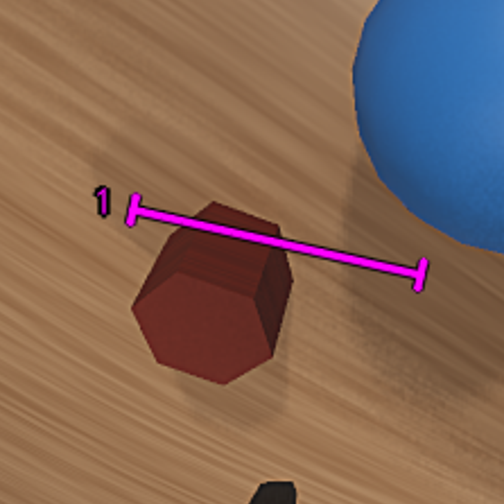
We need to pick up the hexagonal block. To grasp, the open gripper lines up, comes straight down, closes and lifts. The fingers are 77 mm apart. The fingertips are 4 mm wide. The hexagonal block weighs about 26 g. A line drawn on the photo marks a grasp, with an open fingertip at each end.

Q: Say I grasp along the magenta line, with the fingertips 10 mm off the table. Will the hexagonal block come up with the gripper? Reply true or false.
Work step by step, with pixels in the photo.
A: Open fingertips: [133, 209] and [420, 275]
Way in: clear.
The fingers overlap it by 21 mm from their tips.
They only catch its edge, so the first finger pushes it aside.
Answer: false
